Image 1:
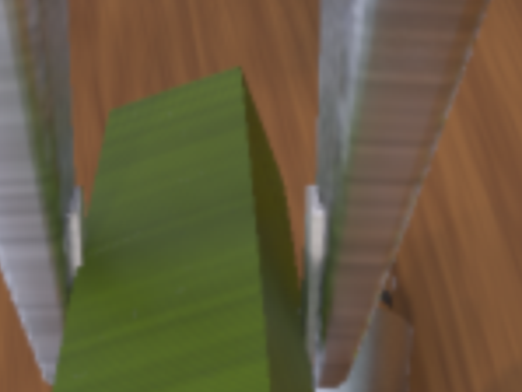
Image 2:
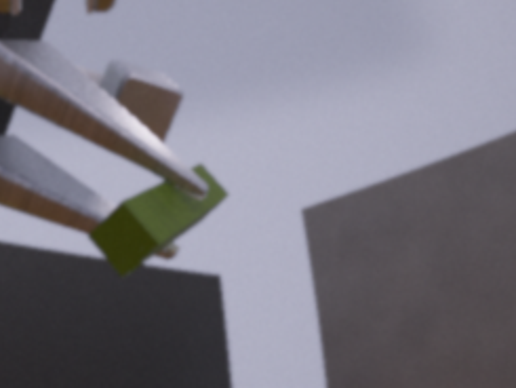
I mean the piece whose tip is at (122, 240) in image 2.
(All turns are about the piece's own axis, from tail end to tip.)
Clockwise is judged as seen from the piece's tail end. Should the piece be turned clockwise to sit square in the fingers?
Yes

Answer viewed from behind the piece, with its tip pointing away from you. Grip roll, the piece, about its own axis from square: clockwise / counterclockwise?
Counterclockwise

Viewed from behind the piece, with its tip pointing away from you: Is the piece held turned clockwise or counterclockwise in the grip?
Counterclockwise

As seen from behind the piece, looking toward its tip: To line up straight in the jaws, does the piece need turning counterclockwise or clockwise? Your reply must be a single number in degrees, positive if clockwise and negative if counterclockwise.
20
